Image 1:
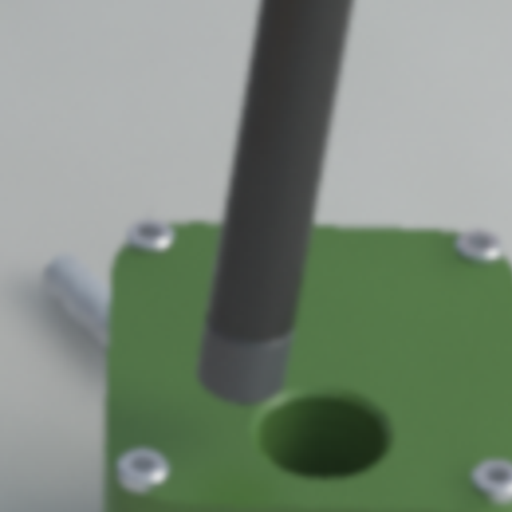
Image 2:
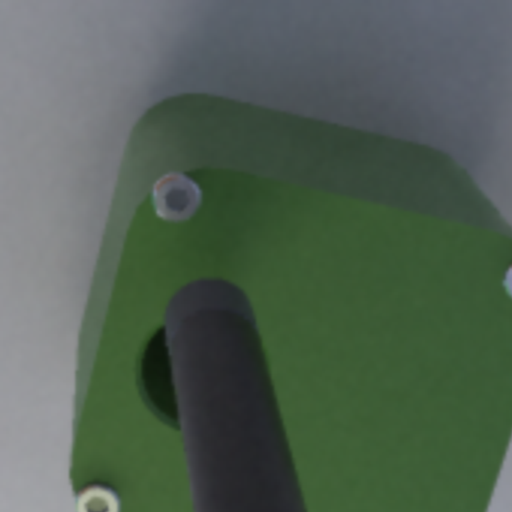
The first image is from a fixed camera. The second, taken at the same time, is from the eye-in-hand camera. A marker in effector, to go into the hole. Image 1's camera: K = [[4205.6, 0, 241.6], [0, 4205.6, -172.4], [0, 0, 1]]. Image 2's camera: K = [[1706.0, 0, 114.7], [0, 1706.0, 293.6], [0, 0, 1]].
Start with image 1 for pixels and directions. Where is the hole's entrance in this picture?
[322, 432]
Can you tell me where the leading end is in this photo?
[239, 382]
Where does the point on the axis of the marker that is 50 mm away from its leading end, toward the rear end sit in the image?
[294, 72]
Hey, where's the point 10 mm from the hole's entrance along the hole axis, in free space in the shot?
[325, 375]
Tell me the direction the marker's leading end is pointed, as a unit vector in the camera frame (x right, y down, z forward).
[-0.14, 0.87, 0.47]
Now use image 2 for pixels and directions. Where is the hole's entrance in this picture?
[202, 371]
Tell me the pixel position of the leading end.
[208, 315]
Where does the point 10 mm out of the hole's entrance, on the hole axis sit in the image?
[206, 396]
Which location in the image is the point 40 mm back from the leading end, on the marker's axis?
[239, 464]
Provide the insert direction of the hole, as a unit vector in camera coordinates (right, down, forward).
[0.00, -0.31, 0.95]
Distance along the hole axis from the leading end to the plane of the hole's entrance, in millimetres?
11 mm
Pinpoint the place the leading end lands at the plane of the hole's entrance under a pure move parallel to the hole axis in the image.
[204, 291]
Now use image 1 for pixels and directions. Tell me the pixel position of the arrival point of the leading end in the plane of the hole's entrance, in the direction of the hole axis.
[236, 442]
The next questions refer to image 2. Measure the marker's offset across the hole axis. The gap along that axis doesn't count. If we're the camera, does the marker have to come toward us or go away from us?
away from us
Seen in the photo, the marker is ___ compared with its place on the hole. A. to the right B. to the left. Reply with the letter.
A
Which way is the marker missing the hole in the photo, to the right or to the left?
It's missing it to the right.
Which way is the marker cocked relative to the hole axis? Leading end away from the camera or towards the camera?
Towards
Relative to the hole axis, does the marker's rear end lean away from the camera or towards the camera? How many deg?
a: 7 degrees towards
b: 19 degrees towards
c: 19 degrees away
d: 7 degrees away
d
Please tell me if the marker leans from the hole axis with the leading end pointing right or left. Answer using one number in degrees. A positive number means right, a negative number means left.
-1
